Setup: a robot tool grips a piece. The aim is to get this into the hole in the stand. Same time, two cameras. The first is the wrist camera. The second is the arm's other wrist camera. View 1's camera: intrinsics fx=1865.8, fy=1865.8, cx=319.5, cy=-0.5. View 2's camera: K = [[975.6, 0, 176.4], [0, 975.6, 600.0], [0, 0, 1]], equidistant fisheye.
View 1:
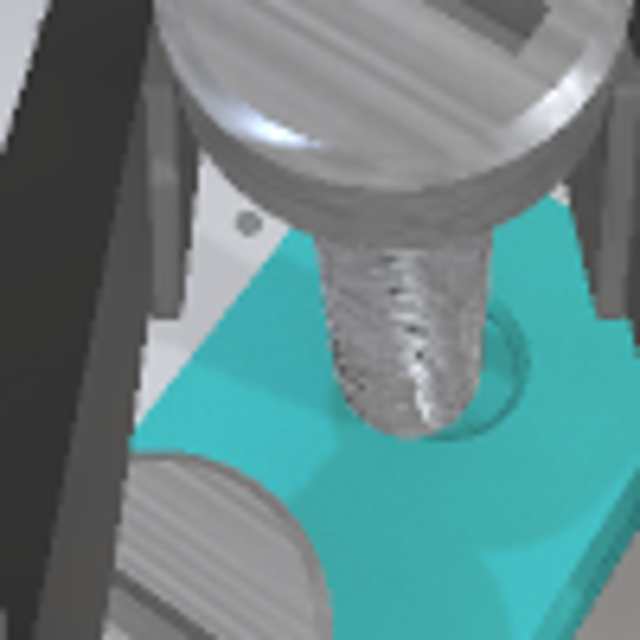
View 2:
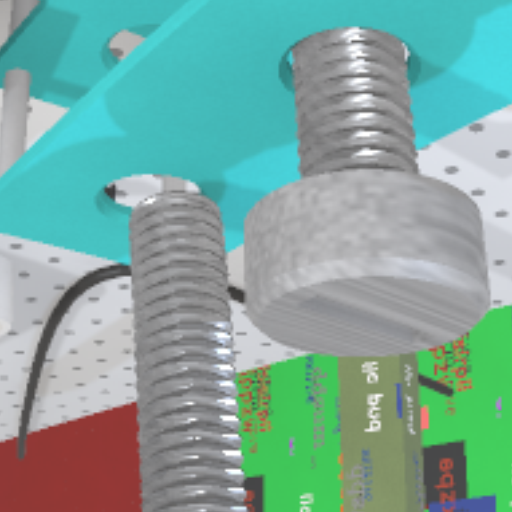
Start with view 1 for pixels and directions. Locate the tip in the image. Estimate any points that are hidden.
(408, 367)
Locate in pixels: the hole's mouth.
(442, 357)
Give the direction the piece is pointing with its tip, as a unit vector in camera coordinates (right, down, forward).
[0.05, 0.44, 0.89]
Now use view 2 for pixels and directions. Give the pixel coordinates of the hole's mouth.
(151, 202)
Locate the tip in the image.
(175, 216)
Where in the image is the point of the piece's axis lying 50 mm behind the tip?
(193, 492)
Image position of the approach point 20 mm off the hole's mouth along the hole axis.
(150, 306)
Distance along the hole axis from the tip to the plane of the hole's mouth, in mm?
4.6 mm
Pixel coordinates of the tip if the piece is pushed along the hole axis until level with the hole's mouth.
(175, 193)
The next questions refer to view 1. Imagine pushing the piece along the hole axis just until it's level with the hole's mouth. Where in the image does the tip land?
(406, 384)
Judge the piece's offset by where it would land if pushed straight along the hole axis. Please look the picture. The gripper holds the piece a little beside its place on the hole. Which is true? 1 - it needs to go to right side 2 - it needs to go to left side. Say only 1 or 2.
1
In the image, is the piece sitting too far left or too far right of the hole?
Left
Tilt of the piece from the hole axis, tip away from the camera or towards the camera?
Away
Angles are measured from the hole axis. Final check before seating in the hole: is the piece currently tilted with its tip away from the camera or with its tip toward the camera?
It is tilted with its tip 9° away from the camera.
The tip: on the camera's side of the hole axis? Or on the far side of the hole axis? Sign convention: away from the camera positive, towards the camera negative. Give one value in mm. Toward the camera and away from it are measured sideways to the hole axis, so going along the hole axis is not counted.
-3.7
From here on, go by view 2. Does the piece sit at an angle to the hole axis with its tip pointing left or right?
Left
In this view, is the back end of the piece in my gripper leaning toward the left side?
No
